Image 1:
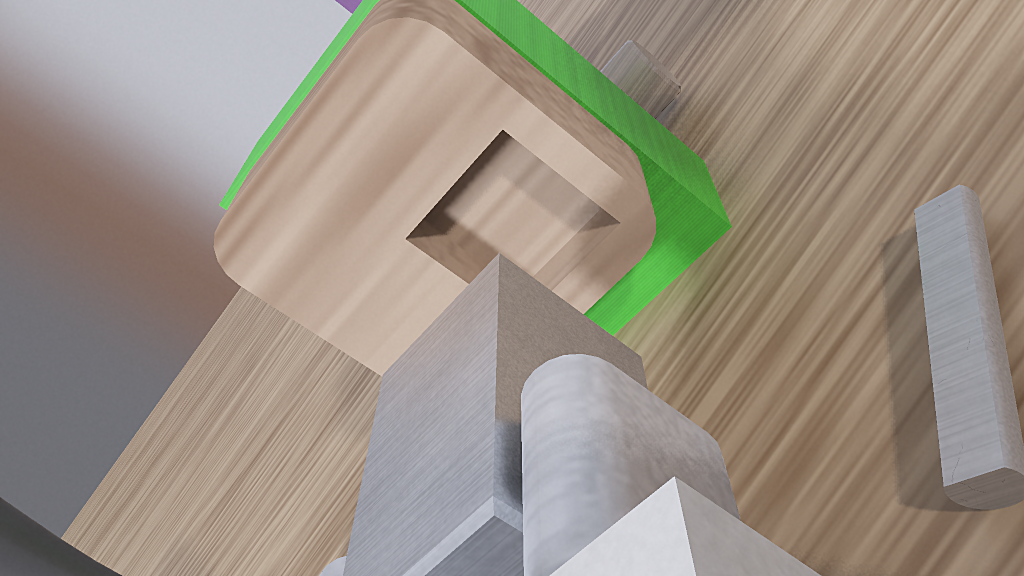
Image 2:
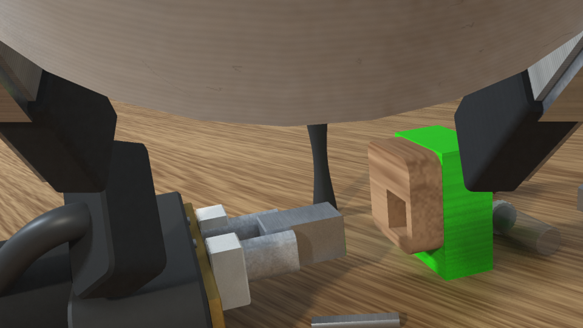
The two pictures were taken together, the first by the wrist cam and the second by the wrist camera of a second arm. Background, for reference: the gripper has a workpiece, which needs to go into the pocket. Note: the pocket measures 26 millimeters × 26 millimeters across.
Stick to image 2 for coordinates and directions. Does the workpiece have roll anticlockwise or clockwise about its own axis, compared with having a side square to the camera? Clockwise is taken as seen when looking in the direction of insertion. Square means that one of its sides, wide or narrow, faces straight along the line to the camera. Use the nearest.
clockwise
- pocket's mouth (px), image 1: (512, 231)
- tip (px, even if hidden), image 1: (511, 361)
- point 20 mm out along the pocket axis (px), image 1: (511, 293)
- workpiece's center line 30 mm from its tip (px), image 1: (510, 523)
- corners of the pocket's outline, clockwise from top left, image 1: (502, 129), (620, 223), (521, 321), (405, 238)
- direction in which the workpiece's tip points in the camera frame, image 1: [0.00, -0.53, 0.85]
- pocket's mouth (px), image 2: (396, 215)
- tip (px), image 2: (338, 227)
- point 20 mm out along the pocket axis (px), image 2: (365, 222)
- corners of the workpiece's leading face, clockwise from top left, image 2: (329, 203), (343, 216), (346, 253), (333, 238)
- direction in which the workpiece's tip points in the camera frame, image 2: [0.96, -0.17, 0.23]
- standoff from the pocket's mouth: 37.0 mm
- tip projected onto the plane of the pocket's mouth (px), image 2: (396, 215)
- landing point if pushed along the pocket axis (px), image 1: (512, 233)
